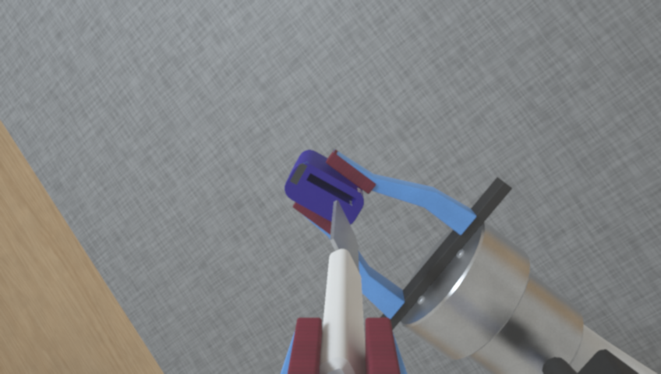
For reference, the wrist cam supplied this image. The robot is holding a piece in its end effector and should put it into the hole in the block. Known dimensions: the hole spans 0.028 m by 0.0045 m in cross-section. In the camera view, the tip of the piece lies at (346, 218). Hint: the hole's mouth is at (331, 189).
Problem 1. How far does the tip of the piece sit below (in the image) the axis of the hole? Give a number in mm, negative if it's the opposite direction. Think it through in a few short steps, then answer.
Tip at (346, 218), hole at (331, 189)
Gap along the axis ≈ 8.6 mm
Pushed straight in, it lands at (345, 213)
Its miss has a component of 24.2 px down in the image
Scale that way ≈ 1.83 px/mm
Offset = 24.2 / 1.83 = 13.2 mm
Answer: 13.2

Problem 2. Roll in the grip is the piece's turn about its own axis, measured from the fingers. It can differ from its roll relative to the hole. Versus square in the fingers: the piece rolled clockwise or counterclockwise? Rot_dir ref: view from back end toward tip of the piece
counterclockwise

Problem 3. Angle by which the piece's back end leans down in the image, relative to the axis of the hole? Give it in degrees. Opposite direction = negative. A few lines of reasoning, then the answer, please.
Tip at (346, 218)
50 mm back along its center line: (345, 252)
If it were straight, that would be at (346, 250)
The difference has a component of 2.3 px down in the image
At about 2.22 px/mm, that's 2.3 / 2.22 = 1.0 mm
Its back end leans asin(1.0 / 50) = 1° that way, so its tip points up in the image
Answer: 1

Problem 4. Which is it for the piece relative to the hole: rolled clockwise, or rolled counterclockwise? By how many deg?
clockwise, 35°

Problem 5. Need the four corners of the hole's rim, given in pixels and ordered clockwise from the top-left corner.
(310, 172), (356, 198), (352, 205), (306, 180)

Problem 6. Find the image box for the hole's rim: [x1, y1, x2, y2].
[306, 172, 356, 205]

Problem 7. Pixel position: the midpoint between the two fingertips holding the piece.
(343, 343)

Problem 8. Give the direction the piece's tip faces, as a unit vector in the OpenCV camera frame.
[0.03, -0.24, 0.97]

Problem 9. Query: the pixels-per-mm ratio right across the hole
1.9

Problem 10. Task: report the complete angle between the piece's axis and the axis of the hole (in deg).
1°
